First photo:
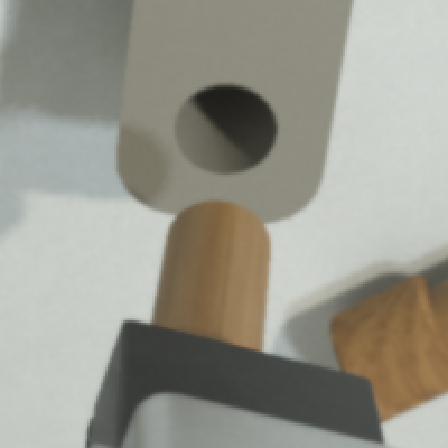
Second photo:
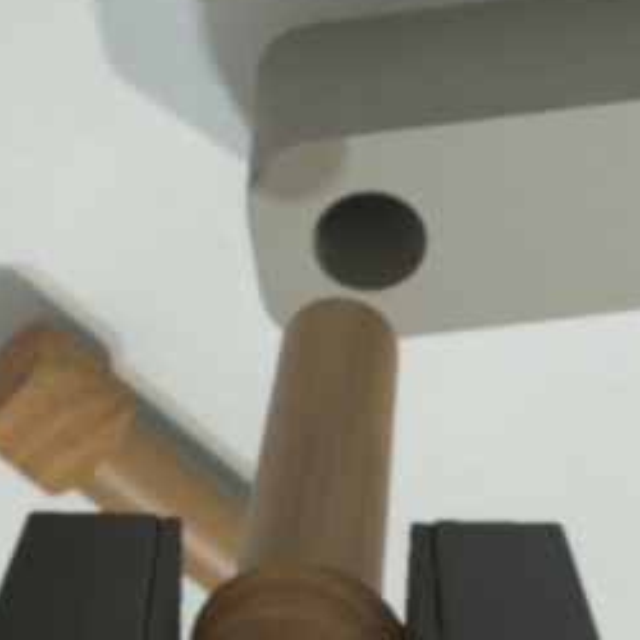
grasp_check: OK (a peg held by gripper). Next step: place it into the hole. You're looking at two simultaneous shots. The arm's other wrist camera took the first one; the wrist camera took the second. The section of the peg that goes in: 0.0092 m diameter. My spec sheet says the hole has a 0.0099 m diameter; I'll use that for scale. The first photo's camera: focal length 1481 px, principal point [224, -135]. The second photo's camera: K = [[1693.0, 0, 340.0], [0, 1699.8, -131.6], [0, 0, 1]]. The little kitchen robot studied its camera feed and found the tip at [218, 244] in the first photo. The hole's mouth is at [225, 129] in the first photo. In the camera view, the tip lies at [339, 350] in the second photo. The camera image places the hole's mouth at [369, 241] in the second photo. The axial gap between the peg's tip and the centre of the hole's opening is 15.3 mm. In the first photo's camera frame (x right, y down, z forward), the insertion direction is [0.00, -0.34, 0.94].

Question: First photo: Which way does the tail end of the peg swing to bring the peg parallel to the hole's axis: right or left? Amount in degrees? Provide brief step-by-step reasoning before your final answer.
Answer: Tip at [218, 244]
10 mm back along its center line: [208, 322]
If it were straight, that would be at [218, 317]
The difference has a component of 10.4 px left
At about 12.48 px/mm, that's 10.4 / 12.48 = 0.8 mm
Its tail end leans asin(0.8 / 10) = 5° that way, so its tip points right
Answer: Right, 5°

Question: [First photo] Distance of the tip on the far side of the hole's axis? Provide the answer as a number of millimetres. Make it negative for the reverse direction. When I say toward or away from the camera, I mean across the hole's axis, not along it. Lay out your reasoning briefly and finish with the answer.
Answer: The first photo: tip at [218, 244], hole at [225, 129]
The second photo: tip at [339, 350], hole at [369, 241]
Let g be the gap along the axis, d the offset away from the first photo's camera, and s the offset to the right in the first photo
s ≈ -0.8 mm
In the first photo it looks 9.8 mm out along the axis: 0.5 g + 0.87 d = 9.8
In the second photo it looks -2.6 mm across the axis (right is positive): -0.97 d + 0.23 s = -2.6
Solving: g = 15.3 mm, d = 2.5 mm
Answer: +2.5

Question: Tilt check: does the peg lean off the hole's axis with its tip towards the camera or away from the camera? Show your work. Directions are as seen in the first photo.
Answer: Tip at [218, 244]
10 mm back along its center line: [208, 322]
If it were straight, that would be at [218, 317]
The difference has a component of 5.9 px away from the camera
At about 10.47 px/mm, that's 5.9 / 10.47 = 0.6 mm
Its tail end leans asin(0.6 / 10) = 3° that way, so its tip points towards the camera
Answer: Towards
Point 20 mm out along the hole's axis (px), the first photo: [227, 251]
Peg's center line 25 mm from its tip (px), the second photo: [310, 570]
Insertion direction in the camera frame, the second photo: [0.00, -0.34, 0.94]
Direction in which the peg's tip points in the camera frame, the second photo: [0.07, -0.27, 0.96]
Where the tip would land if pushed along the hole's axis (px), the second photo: [339, 241]
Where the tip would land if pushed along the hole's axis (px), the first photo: [218, 152]

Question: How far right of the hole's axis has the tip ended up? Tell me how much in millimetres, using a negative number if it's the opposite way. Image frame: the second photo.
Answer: -2.6

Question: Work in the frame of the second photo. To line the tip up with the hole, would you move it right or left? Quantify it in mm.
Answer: Right, 2.6 mm
